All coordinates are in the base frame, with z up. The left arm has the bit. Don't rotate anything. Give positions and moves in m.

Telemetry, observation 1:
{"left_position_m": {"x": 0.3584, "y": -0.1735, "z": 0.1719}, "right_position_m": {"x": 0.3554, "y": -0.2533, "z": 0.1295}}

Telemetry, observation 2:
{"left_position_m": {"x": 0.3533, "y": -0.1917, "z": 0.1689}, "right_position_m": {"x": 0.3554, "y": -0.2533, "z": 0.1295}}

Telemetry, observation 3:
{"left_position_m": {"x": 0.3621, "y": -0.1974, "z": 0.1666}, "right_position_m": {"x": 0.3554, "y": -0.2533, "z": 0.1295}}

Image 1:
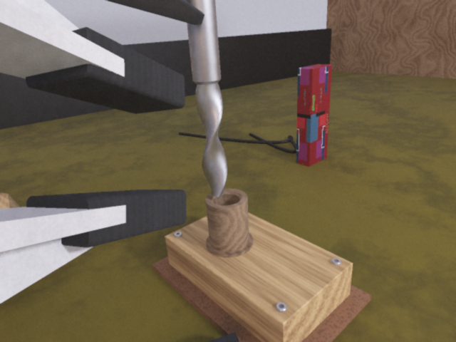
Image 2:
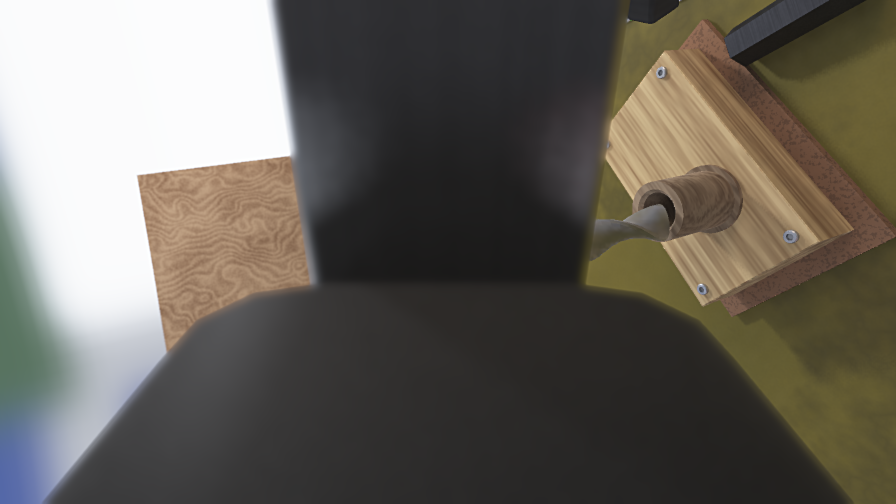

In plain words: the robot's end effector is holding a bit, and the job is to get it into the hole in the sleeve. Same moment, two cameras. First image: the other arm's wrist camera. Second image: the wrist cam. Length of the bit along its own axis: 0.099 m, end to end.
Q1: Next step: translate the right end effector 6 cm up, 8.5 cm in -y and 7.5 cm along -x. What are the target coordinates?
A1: {"x": 0.2804, "y": -0.3383, "z": 0.1895}
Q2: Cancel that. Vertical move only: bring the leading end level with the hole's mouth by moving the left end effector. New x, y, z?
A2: {"x": 0.3621, "y": -0.1974, "z": 0.1640}
